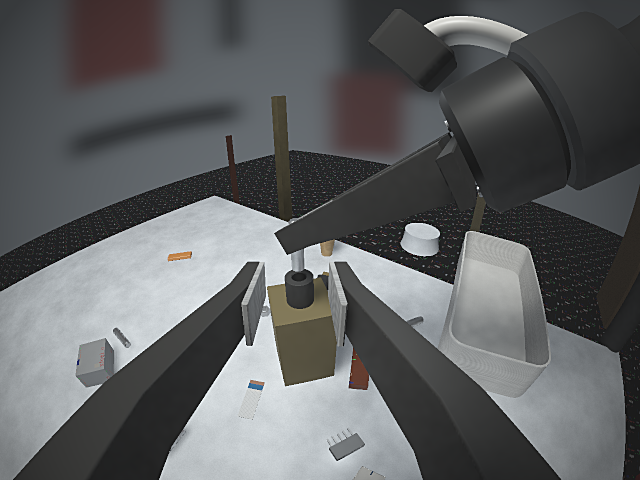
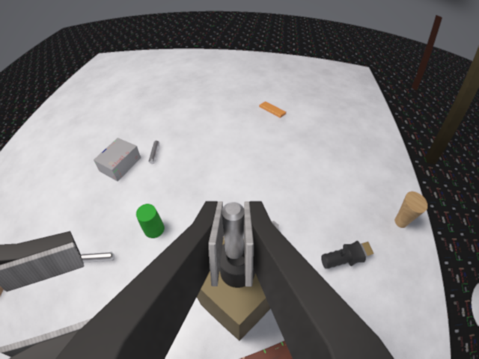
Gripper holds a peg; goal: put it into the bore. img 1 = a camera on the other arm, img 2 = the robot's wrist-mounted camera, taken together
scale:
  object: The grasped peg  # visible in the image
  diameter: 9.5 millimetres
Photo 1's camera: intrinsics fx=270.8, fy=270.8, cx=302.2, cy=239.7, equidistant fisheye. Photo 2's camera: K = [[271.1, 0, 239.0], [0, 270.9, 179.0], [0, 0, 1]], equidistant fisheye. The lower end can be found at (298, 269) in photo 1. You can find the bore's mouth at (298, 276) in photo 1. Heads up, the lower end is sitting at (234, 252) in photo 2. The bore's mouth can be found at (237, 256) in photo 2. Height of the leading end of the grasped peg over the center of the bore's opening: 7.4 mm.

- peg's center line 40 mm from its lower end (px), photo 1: (295, 220)
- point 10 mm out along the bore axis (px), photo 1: (298, 265)
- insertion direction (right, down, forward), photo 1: [0.04, 0.88, 0.48]
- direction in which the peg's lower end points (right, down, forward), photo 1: [0.04, 0.88, 0.48]
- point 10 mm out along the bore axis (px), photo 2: (237, 248)
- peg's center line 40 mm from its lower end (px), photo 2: (233, 209)
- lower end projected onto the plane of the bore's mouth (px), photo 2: (234, 257)
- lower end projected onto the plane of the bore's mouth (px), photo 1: (298, 277)
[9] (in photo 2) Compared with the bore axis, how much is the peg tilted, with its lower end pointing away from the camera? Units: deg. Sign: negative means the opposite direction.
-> 0
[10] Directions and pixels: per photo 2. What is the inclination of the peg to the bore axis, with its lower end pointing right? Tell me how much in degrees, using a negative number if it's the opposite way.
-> 0
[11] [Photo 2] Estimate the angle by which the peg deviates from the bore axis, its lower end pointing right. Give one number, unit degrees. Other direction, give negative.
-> 0
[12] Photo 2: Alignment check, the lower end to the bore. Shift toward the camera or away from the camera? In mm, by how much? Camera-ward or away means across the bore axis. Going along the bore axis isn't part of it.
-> away, 0.9 mm
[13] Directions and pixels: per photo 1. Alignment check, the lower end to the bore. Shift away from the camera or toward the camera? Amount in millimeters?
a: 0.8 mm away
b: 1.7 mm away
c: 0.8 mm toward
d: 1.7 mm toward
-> b
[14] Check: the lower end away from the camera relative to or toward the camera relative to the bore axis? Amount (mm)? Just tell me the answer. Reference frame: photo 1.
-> toward, 1.7 mm
